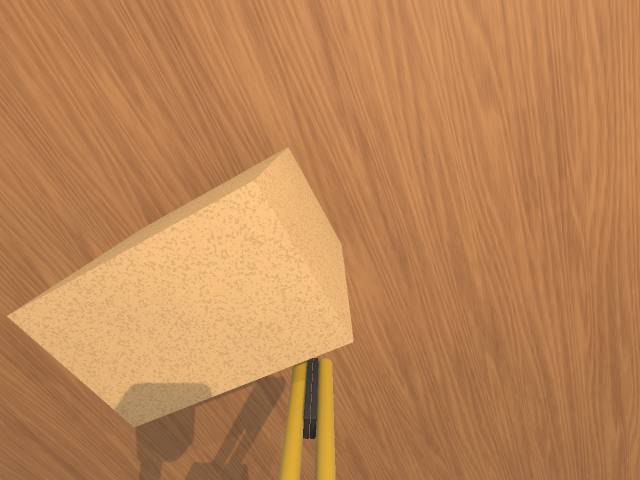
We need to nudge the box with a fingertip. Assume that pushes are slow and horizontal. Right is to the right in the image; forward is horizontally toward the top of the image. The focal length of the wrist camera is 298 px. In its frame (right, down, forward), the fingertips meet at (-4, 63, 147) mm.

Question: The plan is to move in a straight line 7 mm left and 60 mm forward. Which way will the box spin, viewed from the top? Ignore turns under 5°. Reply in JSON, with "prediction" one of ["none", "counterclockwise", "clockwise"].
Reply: {"prediction": "counterclockwise"}
